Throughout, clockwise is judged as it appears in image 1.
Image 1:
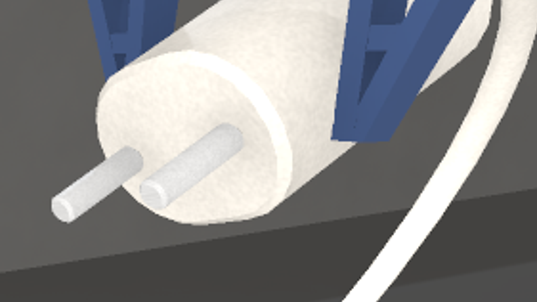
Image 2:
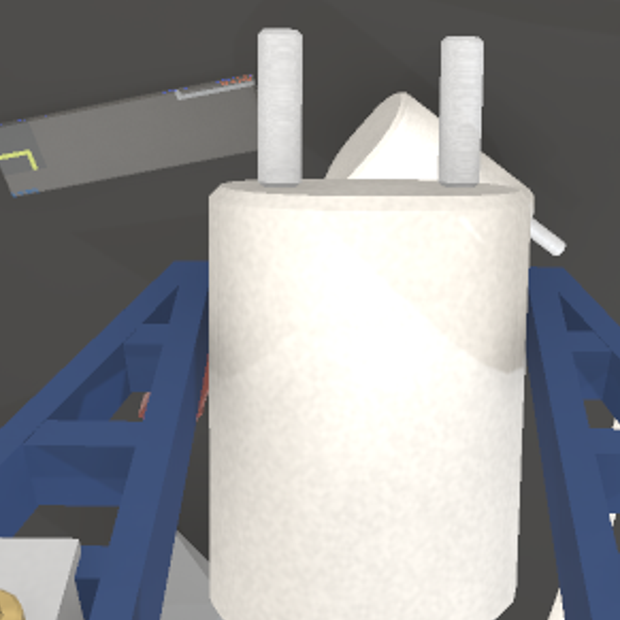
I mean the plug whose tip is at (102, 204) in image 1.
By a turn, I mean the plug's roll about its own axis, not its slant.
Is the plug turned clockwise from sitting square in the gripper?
No

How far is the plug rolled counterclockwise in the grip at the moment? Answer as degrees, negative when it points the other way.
15
